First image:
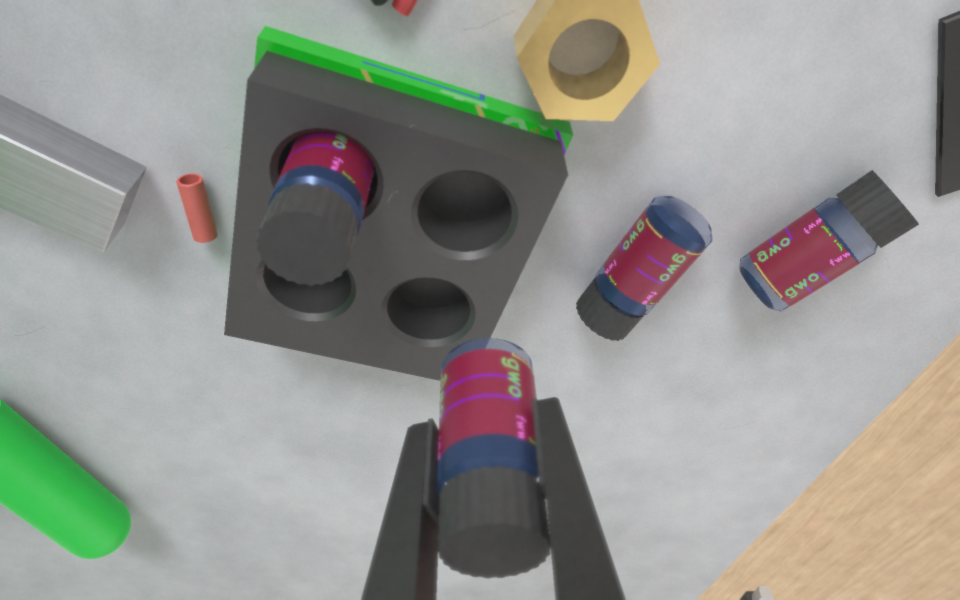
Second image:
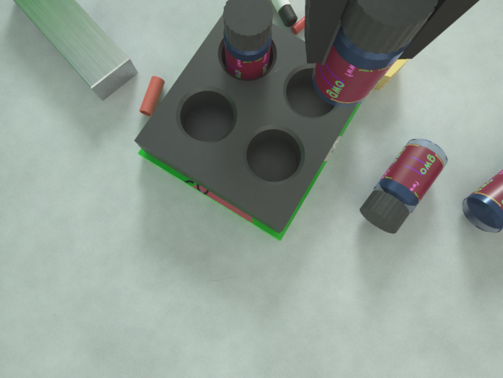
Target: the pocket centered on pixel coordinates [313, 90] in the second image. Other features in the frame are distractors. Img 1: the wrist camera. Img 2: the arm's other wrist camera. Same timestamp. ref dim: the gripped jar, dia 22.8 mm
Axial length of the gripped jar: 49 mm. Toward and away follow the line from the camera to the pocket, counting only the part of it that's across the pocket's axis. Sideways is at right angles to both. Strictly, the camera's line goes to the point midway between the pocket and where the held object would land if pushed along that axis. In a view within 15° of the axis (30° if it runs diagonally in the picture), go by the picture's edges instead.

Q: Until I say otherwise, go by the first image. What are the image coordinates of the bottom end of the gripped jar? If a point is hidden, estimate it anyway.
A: x=486, y=364

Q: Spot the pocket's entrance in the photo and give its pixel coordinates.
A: x=464, y=217

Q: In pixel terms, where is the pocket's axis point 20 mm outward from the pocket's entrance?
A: x=463, y=260

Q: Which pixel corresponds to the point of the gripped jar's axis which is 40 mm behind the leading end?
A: x=492, y=510

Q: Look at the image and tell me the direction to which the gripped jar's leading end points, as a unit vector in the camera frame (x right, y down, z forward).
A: [-0.02, -0.66, 0.75]

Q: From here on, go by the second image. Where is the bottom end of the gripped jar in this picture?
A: x=340, y=81

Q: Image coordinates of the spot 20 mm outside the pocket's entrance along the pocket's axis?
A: x=321, y=70

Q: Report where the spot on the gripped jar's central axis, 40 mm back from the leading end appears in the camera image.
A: x=382, y=11

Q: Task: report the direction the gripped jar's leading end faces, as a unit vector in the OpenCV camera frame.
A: [-0.04, 0.18, 0.98]

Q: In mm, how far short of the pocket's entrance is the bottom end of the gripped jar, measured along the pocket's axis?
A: 42.3 mm

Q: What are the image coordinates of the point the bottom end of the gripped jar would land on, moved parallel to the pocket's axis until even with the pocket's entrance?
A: x=318, y=121

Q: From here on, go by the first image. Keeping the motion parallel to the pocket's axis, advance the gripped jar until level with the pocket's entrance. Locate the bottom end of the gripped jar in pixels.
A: x=484, y=260

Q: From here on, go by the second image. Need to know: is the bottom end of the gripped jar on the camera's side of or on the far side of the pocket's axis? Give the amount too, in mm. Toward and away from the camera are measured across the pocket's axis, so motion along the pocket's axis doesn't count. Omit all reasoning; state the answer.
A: Camera's side, 13.9 mm

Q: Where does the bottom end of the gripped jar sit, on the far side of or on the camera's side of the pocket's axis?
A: Camera's side

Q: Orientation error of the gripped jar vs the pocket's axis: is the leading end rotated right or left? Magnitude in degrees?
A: Left, 1 degree

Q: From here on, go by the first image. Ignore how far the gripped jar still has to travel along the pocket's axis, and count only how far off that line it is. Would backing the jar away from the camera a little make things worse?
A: Yes

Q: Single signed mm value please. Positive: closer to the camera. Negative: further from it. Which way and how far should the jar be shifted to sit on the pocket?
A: 15.6
